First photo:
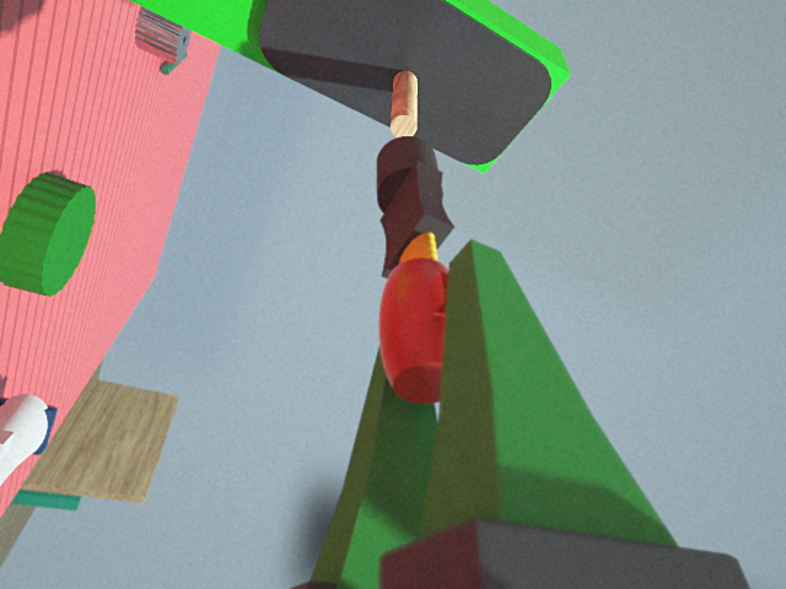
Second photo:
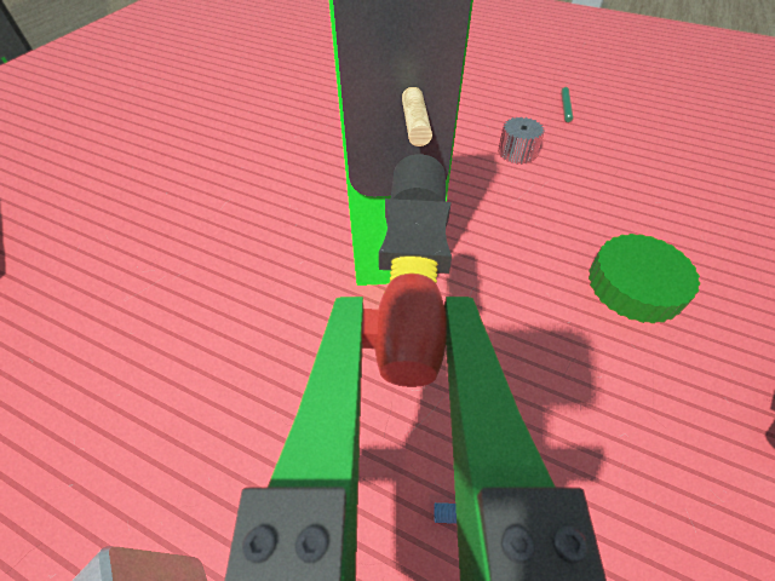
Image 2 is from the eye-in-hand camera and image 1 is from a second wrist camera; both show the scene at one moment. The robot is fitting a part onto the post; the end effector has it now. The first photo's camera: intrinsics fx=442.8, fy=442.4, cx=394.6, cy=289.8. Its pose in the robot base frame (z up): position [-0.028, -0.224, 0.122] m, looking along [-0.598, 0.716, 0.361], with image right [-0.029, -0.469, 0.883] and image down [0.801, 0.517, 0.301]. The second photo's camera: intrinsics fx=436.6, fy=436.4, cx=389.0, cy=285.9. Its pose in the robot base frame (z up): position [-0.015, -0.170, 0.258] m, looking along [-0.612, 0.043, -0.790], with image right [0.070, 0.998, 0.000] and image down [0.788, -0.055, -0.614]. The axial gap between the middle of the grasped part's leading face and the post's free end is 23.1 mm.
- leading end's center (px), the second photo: (419, 175)
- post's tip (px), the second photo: (420, 136)
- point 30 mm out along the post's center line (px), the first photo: (401, 187)
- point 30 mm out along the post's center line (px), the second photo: (431, 187)
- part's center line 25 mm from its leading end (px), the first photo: (411, 214)
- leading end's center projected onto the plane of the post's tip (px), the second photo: (412, 137)
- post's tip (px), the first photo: (403, 127)
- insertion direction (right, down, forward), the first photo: [0.03, -0.80, 0.59]
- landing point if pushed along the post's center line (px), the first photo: (407, 119)
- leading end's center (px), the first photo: (406, 163)
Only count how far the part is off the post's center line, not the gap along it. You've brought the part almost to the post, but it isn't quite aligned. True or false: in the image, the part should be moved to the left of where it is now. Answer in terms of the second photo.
False
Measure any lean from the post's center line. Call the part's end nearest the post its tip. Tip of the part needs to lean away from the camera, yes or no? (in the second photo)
No
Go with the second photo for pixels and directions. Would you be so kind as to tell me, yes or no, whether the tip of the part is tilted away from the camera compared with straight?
Yes
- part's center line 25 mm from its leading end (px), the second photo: (416, 226)
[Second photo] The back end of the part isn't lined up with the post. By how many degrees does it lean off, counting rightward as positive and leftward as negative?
-9°
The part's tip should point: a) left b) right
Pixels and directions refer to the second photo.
a
